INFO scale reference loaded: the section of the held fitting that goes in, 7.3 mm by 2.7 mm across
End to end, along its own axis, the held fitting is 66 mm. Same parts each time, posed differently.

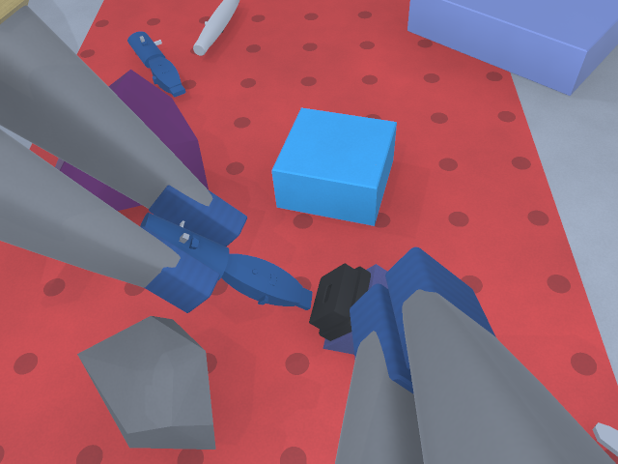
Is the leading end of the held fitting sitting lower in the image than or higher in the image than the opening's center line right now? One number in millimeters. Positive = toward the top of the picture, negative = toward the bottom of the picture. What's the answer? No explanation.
-5.7

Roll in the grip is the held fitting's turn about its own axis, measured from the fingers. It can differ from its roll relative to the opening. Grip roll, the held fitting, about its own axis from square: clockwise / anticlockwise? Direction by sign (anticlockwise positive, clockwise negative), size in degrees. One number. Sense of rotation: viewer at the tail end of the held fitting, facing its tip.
0

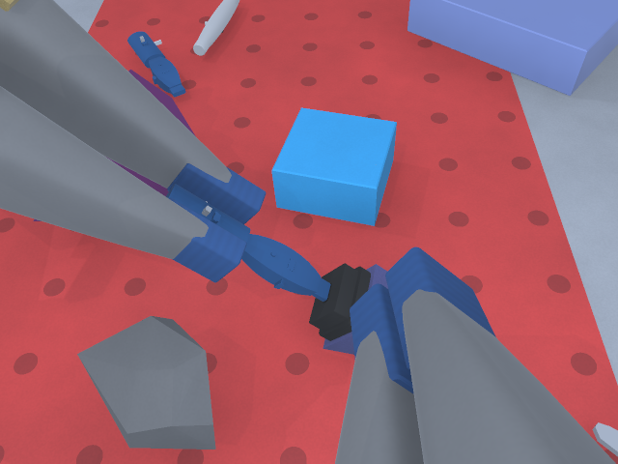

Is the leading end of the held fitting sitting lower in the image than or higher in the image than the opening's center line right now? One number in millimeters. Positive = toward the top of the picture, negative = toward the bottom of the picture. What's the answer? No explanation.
+0.1

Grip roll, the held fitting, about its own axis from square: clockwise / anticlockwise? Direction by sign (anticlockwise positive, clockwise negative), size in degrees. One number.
0

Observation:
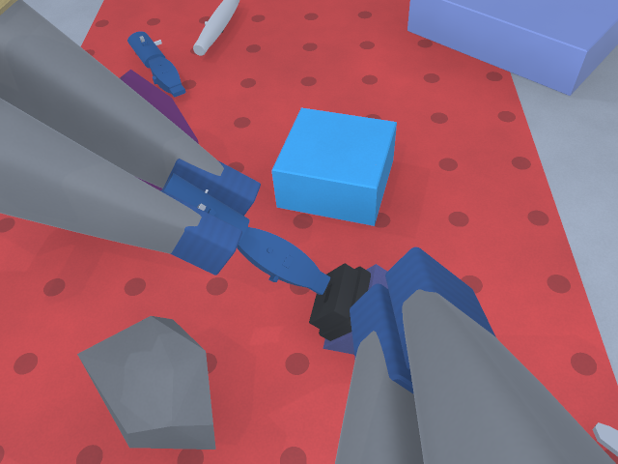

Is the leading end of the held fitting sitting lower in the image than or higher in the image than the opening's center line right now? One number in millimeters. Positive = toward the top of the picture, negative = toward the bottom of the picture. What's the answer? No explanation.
+1.8

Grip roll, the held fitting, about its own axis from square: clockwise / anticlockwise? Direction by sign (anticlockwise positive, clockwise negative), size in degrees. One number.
-25

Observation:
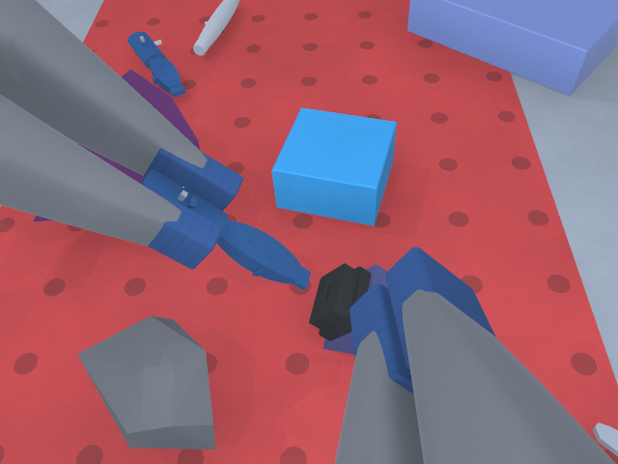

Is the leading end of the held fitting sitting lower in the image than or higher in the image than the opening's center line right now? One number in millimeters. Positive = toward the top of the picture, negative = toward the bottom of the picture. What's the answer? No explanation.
0.0

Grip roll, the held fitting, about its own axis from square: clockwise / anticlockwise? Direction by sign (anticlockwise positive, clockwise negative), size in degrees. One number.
0

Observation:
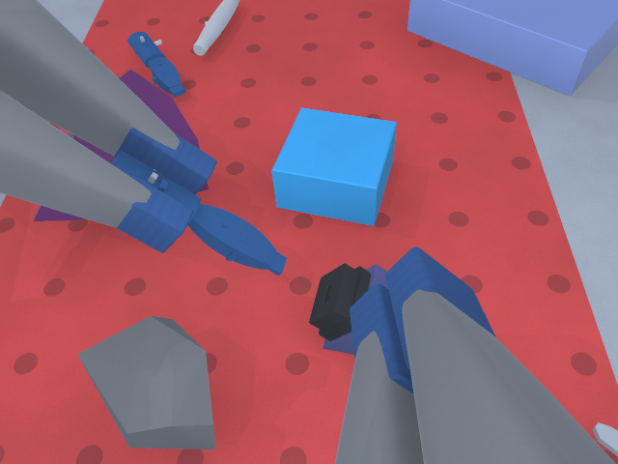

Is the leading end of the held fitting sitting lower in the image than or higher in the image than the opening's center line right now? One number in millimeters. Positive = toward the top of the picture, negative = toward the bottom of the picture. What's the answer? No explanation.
0.0

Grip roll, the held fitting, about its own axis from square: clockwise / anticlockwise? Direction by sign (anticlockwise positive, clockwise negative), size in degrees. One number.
0

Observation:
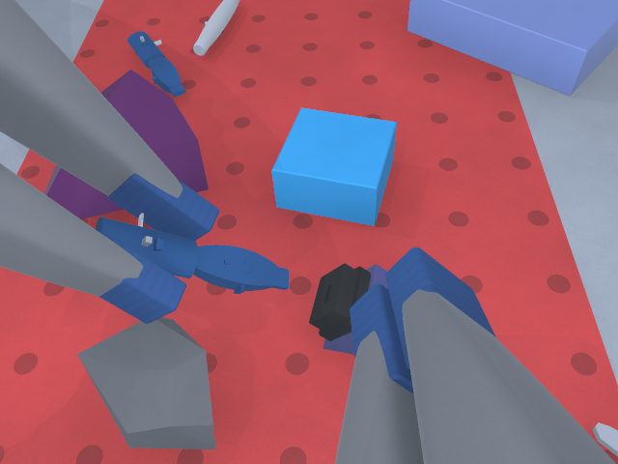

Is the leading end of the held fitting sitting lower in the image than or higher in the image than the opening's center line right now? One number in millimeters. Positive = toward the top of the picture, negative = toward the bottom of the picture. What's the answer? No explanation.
-3.2

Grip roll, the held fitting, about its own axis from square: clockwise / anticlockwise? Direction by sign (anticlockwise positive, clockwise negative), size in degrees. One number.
-2

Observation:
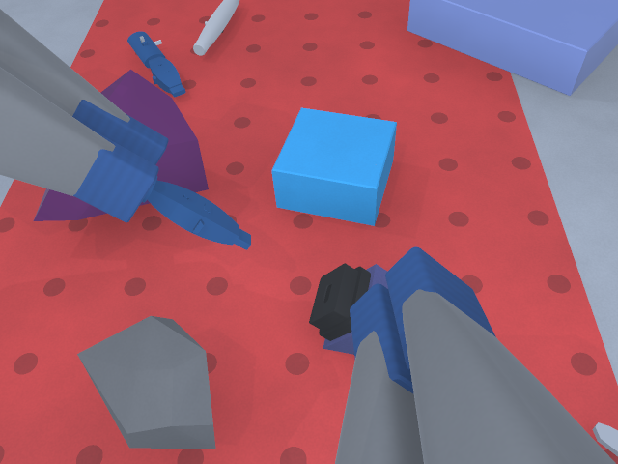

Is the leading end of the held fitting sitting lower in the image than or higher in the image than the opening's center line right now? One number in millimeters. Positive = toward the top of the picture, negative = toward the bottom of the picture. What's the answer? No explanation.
+1.3

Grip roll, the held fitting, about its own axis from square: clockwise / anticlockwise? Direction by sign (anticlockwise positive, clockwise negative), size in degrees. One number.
0

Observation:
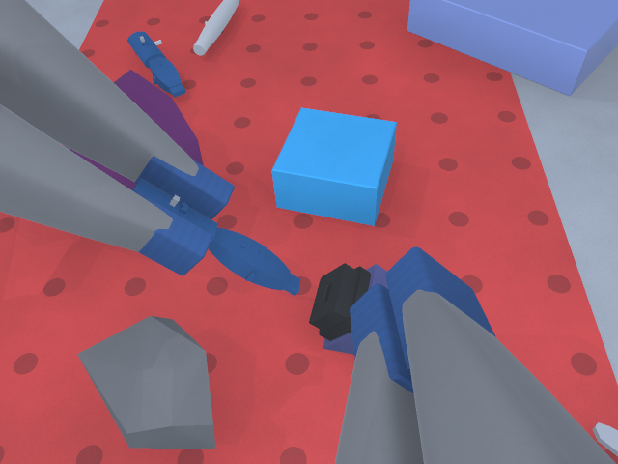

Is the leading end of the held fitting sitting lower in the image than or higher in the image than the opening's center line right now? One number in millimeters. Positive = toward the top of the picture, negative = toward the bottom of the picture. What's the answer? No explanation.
-3.6

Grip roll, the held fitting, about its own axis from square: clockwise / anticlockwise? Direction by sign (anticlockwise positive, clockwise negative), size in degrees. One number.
+15
